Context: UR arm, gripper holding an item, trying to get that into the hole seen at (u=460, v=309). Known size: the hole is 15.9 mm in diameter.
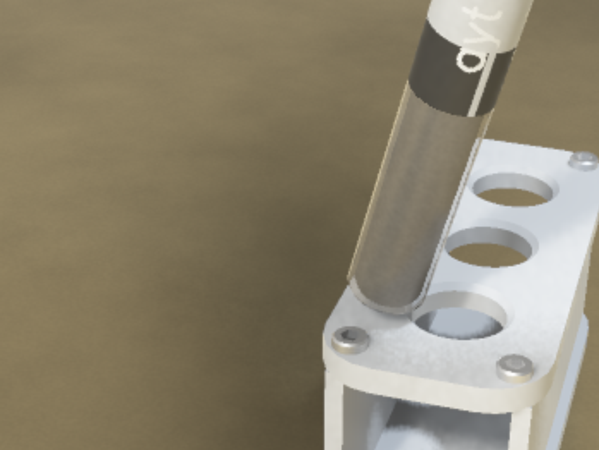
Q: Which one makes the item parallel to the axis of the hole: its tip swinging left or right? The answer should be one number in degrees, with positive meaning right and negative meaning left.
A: 13
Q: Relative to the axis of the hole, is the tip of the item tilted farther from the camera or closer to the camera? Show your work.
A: If it were straight, the item would be seen about 59° from end-on
It's seen about 51° from end-on
Its upper end leans 59 - 51 = 8° closer to the camera, so its tip points farther from the camera
Answer: Farther
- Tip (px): (385, 289)
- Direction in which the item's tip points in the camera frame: [-0.27, 0.73, 0.62]
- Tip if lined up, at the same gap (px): (461, 288)
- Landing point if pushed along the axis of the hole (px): (384, 310)
